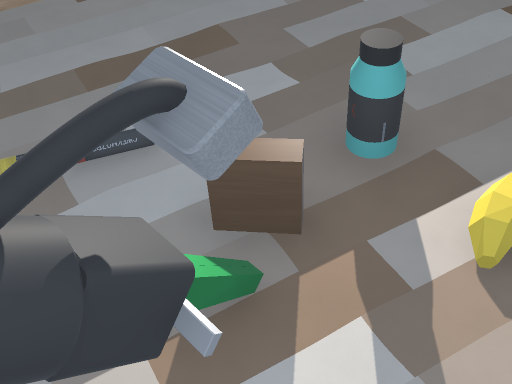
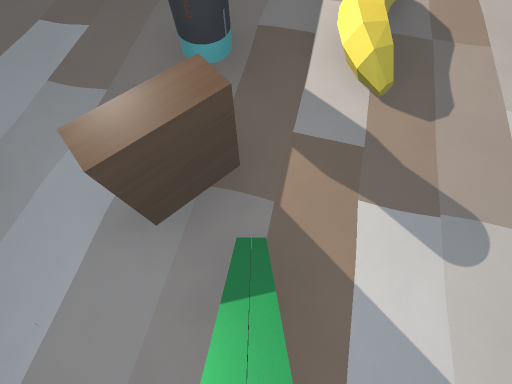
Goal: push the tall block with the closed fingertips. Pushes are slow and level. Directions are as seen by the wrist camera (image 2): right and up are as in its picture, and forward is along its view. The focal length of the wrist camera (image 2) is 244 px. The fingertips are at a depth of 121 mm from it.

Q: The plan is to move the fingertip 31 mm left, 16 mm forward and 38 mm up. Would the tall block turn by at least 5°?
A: Yes.
